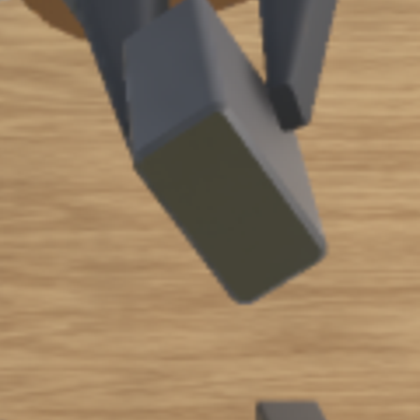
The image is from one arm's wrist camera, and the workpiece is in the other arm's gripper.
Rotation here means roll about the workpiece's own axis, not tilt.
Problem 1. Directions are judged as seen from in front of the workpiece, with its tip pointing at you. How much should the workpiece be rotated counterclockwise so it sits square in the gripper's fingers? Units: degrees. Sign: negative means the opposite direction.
-14
